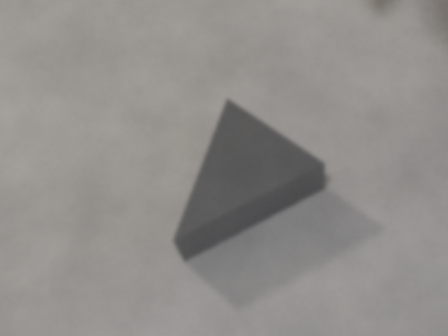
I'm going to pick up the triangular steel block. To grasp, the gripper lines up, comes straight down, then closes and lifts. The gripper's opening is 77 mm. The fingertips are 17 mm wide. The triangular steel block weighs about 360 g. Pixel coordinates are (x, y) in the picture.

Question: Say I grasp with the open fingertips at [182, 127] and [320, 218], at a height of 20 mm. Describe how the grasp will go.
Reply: It's held firmly, and lifts cleanly.
